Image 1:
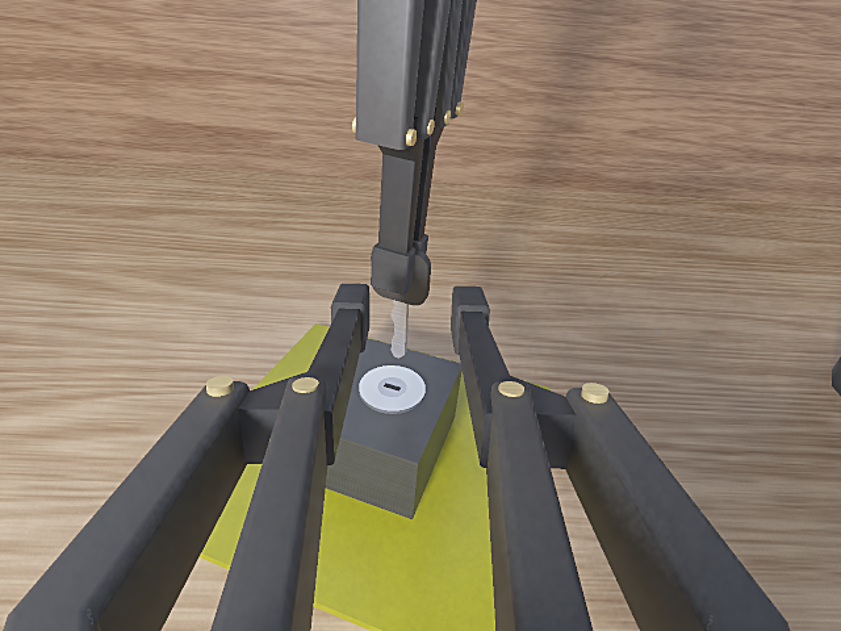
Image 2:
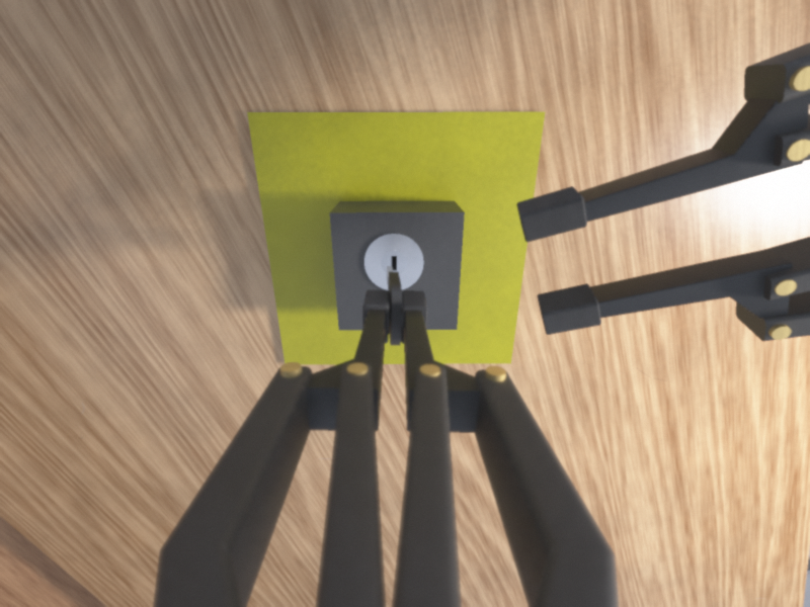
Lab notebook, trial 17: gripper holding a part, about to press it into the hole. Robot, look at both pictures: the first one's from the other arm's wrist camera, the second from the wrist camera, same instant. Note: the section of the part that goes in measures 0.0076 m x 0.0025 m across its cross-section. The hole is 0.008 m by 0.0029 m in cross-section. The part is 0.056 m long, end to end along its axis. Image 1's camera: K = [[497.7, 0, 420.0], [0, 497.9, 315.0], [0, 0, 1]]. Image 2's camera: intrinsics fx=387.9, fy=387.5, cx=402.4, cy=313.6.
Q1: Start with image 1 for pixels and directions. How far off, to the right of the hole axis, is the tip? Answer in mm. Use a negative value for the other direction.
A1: 1.7
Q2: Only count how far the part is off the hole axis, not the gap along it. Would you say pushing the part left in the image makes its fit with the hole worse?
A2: No
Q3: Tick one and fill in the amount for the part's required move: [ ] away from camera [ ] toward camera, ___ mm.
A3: Toward camera, 1.9 mm
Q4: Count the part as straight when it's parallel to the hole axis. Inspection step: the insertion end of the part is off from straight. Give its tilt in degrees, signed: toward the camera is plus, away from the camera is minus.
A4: -4°
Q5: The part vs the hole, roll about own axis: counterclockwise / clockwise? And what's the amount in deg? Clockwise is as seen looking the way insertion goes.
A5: 2° clockwise
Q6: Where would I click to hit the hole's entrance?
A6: [392, 387]
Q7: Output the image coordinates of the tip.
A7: [397, 355]
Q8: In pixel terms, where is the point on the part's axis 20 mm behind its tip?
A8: [398, 321]
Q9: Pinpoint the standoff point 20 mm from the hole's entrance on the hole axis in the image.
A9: [393, 353]
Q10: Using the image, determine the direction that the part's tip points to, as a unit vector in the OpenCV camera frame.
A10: [-0.05, 0.78, 0.62]
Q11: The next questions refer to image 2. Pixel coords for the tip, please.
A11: [388, 272]
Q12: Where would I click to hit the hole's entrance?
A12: [394, 263]
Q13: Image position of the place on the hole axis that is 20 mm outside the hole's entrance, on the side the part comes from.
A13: [393, 275]
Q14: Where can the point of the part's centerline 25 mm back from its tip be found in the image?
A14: [391, 290]
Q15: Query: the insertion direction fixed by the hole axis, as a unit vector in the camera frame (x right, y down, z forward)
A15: [-0.01, -0.42, 0.91]
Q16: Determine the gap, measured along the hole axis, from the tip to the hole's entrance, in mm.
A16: 17.3
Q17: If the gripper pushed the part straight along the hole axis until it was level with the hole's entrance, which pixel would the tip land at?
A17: [389, 261]
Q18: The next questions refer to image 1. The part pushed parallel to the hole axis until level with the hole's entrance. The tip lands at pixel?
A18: [396, 384]
